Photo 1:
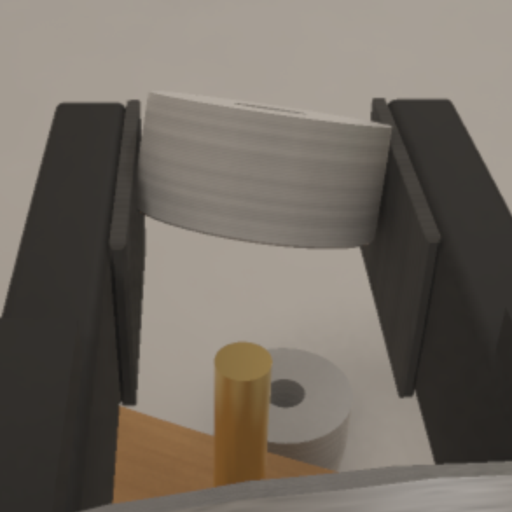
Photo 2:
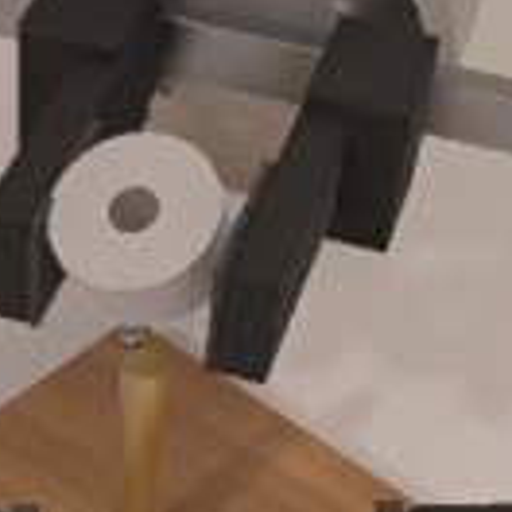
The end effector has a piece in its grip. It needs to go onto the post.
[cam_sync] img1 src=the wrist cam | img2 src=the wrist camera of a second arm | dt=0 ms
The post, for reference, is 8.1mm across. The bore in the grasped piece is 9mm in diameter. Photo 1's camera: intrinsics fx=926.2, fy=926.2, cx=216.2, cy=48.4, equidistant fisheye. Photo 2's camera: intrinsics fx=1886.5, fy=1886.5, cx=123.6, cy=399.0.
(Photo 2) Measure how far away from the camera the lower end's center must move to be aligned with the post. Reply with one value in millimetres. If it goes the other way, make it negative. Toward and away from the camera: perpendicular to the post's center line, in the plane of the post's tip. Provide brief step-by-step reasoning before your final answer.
Photo 2: lower end at [152, 249], post at [144, 363]
Photo 1: lower end at [253, 221], post at [243, 360]
Let g be the gap along the axis, d the offset away from photo 2's camera, and s the offset to the right in photo 2
s ≈ -0.1 mm
In photo 2 it looks 19.6 mm out along the axis: 0.73 g + 0.68 d = 19.6
In photo 1 it looks 17.0 mm out along the axis: 0.73 g - 0.65 d - 0.22 s = 17.0
Solving: g = 25.0 mm, d = 2.0 mm
Answer: -2.0
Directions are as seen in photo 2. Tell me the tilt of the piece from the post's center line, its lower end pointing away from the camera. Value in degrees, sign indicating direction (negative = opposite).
22
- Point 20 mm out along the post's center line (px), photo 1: [246, 246]
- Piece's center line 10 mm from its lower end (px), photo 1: [265, 140]
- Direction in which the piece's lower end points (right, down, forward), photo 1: [-0.15, 0.99, -0.02]
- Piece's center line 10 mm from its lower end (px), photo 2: [139, 221]
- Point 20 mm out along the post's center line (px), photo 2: [150, 279]
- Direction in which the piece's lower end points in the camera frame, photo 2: [0.23, 0.40, 0.88]
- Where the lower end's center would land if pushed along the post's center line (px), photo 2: [144, 356]
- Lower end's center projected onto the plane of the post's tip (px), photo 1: [248, 369]
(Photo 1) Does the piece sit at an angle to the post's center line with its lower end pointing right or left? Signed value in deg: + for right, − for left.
-7
